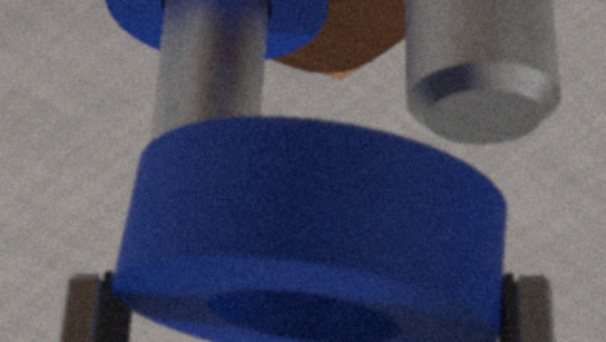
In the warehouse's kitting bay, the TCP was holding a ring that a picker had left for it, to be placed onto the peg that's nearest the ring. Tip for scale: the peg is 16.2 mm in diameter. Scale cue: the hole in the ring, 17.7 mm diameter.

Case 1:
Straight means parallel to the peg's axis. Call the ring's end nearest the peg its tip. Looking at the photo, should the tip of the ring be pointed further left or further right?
It should be pointed further left.
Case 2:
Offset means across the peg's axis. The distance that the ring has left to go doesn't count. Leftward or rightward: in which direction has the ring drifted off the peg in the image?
Leftward
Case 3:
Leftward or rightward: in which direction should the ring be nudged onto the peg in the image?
Rightward
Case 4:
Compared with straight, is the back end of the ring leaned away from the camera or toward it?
Away from the camera
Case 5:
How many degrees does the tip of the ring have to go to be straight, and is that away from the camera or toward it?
4°, away from the camera
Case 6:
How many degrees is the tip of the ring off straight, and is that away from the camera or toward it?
4°, toward the camera
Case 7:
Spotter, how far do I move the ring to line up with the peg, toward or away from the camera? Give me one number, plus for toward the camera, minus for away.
-5.7 mm
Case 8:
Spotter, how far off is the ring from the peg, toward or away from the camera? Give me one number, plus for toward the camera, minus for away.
+5.7 mm
